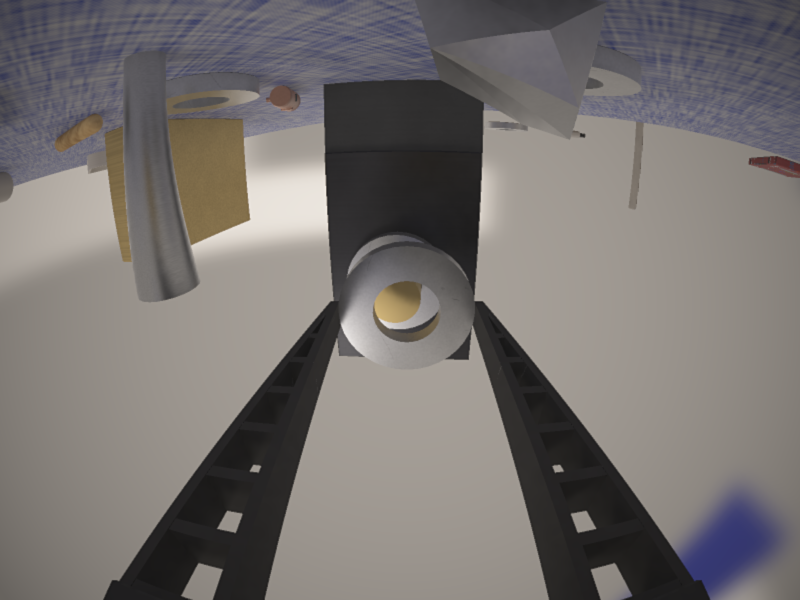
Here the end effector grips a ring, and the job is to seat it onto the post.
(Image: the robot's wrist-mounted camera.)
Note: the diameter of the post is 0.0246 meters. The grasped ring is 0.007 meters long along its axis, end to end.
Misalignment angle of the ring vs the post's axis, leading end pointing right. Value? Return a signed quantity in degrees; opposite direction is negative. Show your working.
Leading end at [406, 304]
10 mm back along its center line: [406, 316]
If it were straight, that would be at [405, 316]
The difference has a component of 1.6 px right
At about 2.78 px/mm, that's 1.6 / 2.78 = 0.6 mm
Its back end leans asin(0.6 / 10) = 3° that way, so its leading end points left
Answer: -3
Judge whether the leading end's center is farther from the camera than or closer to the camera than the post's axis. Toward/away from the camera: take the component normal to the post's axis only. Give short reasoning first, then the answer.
Leading end at [406, 304], post at [393, 298]
Gap along the axis ≈ 23.2 mm
Pushed straight on, it lands at [409, 283]
Its miss has a component of 18.5 px closer to the camera
Scale that way ≈ 2.06 px/mm
Offset = 18.5 / 2.06 = 9.0 mm
Answer: closer
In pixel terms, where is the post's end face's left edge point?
[367, 294]
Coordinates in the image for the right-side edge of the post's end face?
[420, 303]
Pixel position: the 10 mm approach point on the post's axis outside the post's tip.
[391, 308]
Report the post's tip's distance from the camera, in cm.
16.4 cm
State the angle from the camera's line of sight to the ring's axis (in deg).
25
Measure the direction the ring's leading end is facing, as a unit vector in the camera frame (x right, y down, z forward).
[0.00, -0.42, 0.91]
